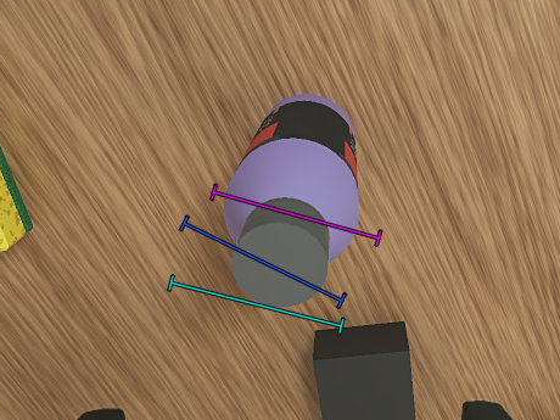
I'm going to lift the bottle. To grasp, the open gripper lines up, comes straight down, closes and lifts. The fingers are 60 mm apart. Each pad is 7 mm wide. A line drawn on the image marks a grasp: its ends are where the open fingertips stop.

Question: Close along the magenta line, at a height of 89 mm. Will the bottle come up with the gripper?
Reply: Yes.
